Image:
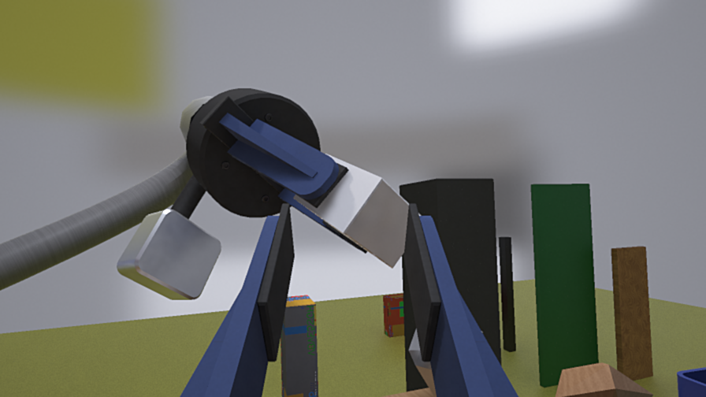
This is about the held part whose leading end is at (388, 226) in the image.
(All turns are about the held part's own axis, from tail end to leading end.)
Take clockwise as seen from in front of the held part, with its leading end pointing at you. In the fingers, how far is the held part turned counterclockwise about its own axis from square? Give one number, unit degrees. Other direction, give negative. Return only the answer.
+5

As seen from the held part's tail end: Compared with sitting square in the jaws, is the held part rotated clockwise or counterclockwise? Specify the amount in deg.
clockwise, 5°

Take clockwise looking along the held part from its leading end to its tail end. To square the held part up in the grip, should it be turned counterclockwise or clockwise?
clockwise

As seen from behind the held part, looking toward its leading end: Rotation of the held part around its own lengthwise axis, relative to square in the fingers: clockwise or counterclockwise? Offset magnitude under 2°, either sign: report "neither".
clockwise
